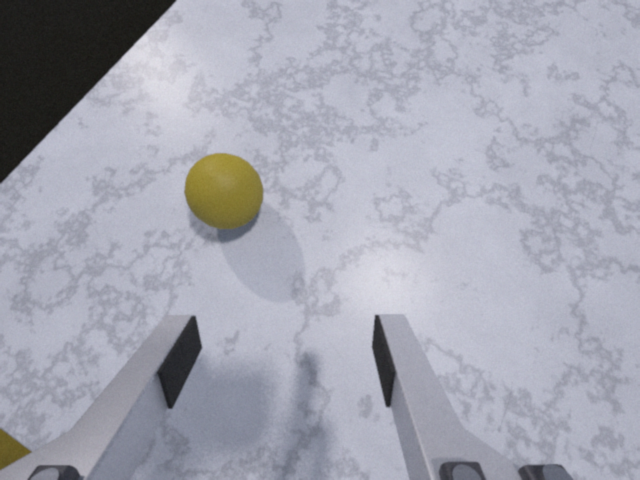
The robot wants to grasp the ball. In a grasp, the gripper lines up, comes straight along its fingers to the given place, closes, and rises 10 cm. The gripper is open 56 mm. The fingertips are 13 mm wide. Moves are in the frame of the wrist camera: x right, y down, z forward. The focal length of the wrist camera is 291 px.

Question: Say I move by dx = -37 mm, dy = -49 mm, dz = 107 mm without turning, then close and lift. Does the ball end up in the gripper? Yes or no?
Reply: No
